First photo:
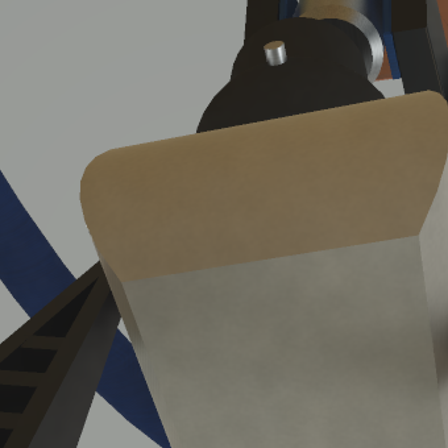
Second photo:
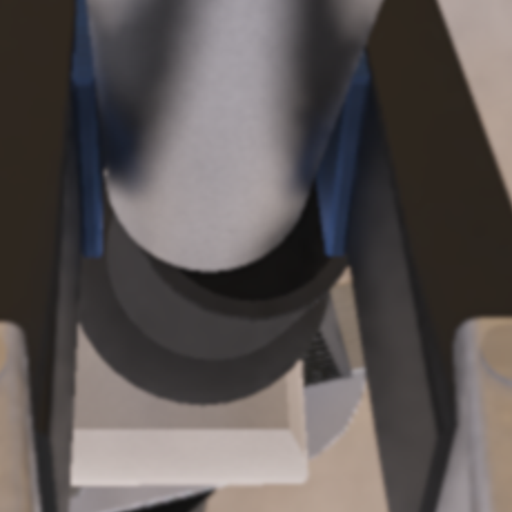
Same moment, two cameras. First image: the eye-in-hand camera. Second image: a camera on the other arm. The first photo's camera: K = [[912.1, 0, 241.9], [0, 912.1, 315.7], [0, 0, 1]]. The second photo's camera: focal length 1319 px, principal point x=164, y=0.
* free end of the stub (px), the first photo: x=331, y=58
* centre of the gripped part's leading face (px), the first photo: x=298, y=84
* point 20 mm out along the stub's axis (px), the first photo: x=319, y=101
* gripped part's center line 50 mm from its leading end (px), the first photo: x=297, y=215
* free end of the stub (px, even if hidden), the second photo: x=206, y=174
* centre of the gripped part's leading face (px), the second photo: x=247, y=200
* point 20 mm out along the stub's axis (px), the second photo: x=200, y=224
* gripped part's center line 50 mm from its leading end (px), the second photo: x=180, y=296
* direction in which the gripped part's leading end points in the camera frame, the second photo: [0.14, -0.42, -0.90]
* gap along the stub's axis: 12.3 mm
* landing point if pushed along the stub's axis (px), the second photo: x=254, y=168
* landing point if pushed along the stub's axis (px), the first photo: x=306, y=59
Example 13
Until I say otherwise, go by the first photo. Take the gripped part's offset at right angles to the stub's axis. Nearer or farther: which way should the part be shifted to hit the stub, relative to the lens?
Nearer
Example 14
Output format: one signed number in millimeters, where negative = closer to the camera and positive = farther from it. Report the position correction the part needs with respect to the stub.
-1.6
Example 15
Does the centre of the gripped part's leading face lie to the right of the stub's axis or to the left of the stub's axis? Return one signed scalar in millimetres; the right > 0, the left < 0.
-4.9
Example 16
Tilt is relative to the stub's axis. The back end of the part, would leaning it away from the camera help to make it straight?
Yes
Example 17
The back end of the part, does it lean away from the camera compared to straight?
No
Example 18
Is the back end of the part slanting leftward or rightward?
It slants rightward.
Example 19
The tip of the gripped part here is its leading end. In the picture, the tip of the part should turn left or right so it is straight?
right
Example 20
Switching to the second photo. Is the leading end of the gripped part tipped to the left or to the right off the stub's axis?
right
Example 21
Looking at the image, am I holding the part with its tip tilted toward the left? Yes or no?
No
